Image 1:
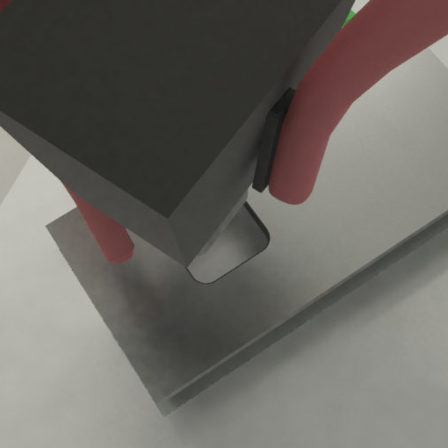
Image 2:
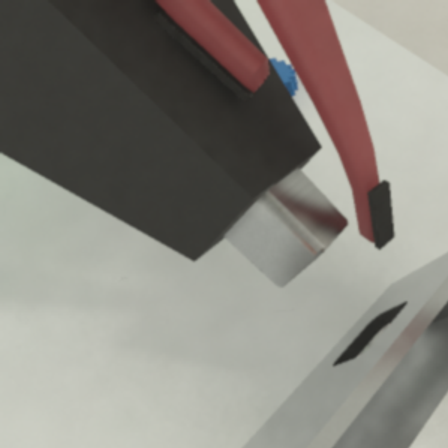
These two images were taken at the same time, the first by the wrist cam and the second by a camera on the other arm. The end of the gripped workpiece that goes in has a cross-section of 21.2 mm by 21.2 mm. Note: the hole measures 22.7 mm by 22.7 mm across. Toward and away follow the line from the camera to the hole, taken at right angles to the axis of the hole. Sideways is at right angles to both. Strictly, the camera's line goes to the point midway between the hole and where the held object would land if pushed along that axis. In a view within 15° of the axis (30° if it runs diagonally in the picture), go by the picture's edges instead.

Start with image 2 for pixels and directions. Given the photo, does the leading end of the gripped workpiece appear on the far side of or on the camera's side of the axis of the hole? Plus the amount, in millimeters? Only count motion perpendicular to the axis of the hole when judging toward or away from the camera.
2.7 mm to the far side
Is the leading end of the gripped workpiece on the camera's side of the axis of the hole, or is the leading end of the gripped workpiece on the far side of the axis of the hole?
far side
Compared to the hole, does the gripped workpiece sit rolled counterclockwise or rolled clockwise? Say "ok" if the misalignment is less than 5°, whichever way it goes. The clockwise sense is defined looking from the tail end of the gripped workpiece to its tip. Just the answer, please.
counterclockwise
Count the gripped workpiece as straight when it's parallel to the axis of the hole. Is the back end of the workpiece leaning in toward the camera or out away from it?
toward
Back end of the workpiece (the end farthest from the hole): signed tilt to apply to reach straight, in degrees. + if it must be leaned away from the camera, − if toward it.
3°
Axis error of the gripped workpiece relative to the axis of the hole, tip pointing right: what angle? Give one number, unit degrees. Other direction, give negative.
1
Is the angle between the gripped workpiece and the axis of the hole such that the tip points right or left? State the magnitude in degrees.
1° right
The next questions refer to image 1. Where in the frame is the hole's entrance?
(214, 231)
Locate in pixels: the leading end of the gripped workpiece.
(189, 203)
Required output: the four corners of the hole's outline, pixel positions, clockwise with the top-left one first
(155, 220), (226, 176), (274, 241), (201, 288)
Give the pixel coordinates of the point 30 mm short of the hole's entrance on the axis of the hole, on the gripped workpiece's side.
(207, 183)
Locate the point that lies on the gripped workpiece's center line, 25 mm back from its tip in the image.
(182, 149)
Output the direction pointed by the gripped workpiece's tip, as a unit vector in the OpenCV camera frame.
[0.02, 0.39, 0.92]
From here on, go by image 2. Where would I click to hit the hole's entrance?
(369, 333)
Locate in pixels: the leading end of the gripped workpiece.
(315, 255)
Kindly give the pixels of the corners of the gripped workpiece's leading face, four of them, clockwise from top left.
(310, 256), (351, 220), (322, 254), (278, 291)
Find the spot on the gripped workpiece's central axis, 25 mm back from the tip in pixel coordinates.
(243, 183)
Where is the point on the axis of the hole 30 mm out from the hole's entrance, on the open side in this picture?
(291, 255)
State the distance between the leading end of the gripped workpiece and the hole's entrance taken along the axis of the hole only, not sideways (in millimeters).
25.8
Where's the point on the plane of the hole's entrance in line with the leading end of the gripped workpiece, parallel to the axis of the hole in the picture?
(379, 321)
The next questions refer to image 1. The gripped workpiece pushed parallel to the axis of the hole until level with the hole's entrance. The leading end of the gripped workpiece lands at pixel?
(197, 242)
